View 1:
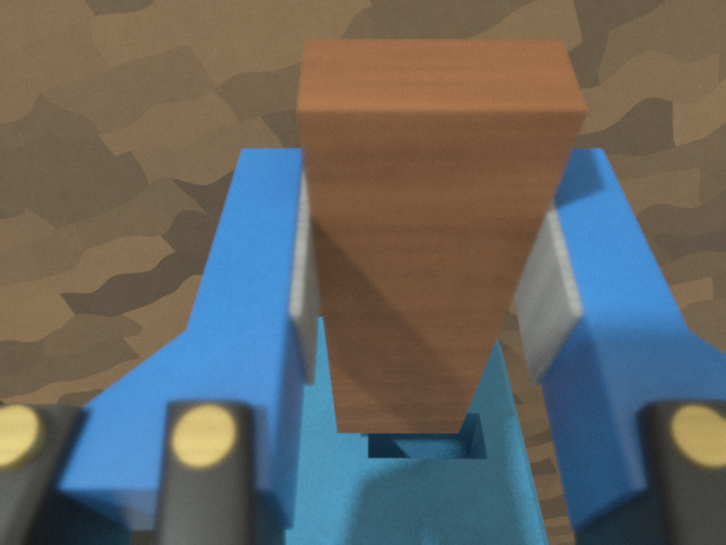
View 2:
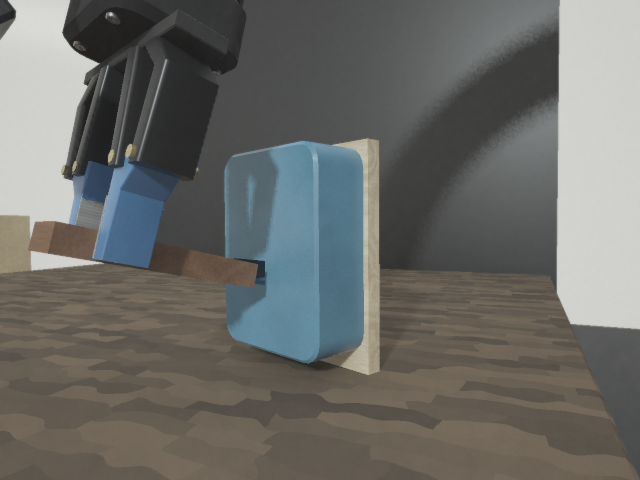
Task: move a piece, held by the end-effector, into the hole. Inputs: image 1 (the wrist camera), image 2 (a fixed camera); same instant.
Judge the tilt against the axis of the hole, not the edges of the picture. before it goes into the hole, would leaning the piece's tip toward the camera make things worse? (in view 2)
no

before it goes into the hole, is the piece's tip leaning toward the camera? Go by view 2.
no

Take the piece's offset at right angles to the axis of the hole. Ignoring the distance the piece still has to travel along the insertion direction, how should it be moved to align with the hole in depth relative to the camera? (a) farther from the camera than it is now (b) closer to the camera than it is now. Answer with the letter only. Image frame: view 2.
a

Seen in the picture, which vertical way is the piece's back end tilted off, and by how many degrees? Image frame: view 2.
Up, 13°

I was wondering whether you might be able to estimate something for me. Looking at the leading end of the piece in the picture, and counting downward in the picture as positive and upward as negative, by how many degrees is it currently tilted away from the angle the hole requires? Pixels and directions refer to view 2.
+13°

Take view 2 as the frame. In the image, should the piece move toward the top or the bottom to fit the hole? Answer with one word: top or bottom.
top
